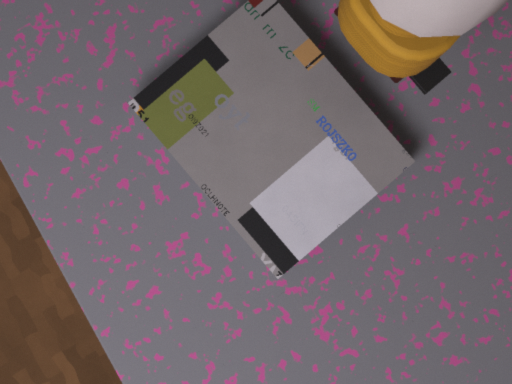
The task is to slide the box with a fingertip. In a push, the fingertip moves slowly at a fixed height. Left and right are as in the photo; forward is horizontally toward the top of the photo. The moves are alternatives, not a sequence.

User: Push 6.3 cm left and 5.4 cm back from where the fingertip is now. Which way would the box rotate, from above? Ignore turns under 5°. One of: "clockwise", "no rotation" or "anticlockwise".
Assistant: no rotation

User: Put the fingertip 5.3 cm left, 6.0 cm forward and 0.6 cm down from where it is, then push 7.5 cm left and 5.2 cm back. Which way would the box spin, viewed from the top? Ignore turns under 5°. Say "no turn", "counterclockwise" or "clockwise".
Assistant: counterclockwise

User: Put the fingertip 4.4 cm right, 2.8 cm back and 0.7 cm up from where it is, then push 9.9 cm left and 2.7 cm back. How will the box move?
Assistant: It slides along with almost no turn.
